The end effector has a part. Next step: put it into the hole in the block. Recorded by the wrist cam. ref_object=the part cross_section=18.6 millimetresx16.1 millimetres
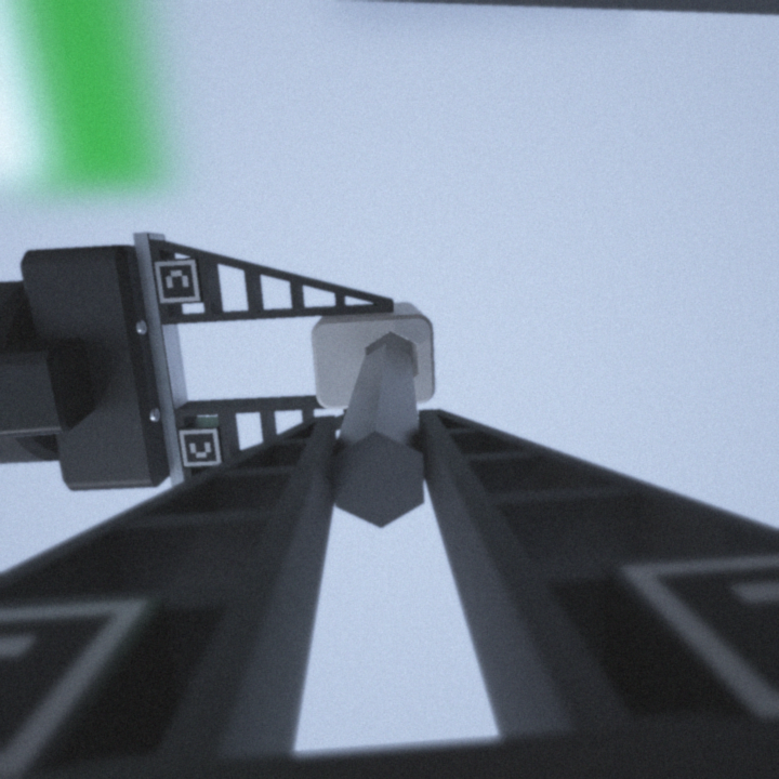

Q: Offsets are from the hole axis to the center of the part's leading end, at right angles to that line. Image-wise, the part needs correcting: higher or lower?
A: Higher
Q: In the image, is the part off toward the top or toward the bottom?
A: Bottom
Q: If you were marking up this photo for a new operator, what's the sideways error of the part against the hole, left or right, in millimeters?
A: Left, 1.9 mm
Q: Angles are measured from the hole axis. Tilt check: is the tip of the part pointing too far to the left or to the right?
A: right
